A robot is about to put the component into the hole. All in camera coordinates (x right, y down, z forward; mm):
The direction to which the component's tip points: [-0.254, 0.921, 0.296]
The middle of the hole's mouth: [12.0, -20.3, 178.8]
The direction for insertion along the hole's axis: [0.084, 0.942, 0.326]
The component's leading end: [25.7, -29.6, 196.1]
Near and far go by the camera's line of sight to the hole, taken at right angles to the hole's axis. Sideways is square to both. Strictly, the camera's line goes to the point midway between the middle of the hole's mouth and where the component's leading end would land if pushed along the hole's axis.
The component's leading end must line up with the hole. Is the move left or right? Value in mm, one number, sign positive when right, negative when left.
-12.3
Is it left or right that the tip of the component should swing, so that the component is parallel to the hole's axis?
right
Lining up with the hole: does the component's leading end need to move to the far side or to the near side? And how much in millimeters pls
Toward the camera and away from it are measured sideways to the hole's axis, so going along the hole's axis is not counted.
near side, 20.5 mm
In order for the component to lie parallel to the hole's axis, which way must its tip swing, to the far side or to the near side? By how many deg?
far side, 3°
